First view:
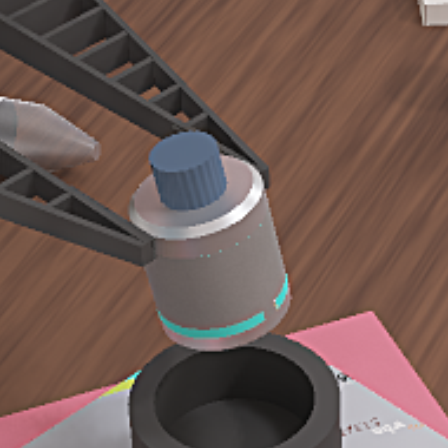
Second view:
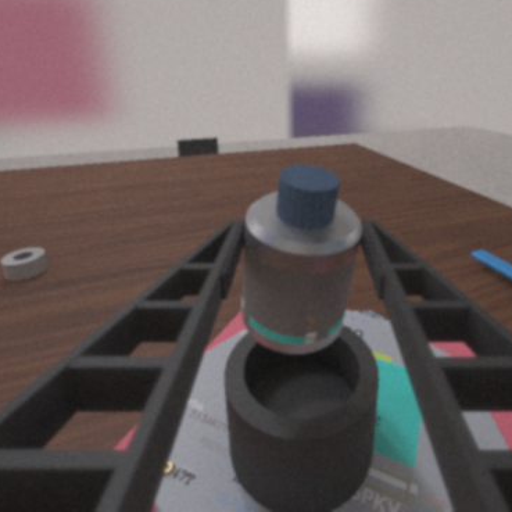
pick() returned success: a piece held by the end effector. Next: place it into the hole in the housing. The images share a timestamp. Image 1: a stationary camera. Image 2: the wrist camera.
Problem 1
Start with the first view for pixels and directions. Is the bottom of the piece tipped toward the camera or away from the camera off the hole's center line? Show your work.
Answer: If it were straight, the piece would be seen about 50° from end-on
It's seen about 52° from end-on
Its upper end leans 52 - 50 = 2° away from the camera, so its bottom points toward the camera
So: toward
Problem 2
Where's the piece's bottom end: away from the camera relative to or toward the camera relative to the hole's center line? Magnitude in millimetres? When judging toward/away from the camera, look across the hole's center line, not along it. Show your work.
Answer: The first view: bottom at (227, 312), hole at (234, 398)
The second view: bottom at (292, 314), hole at (301, 365)
Let g be the gap along the axis, d the offset away from the first view's camera, and s the offset to the right in the first view
s ≈ -0.5 mm
In the first view it looks 22.6 mm out along the axis: 0.74 g + 0.68 d = 22.6
In the second view it looks 15.5 mm out along the axis: 0.71 g - 0.52 d + 0.47 s = 15.5
Solving: g = 25.9 mm, d = 5.1 mm
So: away, 5.1 mm
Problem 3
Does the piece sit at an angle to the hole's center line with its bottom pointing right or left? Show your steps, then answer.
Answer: Bottom at (227, 312)
50 mm back along its center line: (184, 158)
If it were straight, that would be at (218, 157)
The difference has a component of 33.7 px left
At about 4.05 px/mm, that's 33.7 / 4.05 = 8.3 mm
Its upper end leans asin(8.3 / 50) = 10° that way, so its bottom points right
So: right
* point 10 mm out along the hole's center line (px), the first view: (232, 370)
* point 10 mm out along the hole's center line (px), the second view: (301, 343)
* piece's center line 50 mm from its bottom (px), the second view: (308, 183)
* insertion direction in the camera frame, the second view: [0.00, 0.95, 0.30]
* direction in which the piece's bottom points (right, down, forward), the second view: [-0.11, 0.90, 0.42]
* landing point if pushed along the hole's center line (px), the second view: (292, 374)
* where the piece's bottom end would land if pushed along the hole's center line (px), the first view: (231, 385)
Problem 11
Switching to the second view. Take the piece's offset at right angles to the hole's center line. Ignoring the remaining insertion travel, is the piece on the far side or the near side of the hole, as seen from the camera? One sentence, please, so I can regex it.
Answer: It is on the near side.
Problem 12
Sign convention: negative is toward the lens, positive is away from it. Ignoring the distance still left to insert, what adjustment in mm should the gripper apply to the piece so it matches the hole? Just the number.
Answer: 4.2
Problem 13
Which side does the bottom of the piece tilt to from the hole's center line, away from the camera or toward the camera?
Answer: away
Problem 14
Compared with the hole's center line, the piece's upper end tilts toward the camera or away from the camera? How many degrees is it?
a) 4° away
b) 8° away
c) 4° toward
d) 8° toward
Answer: d
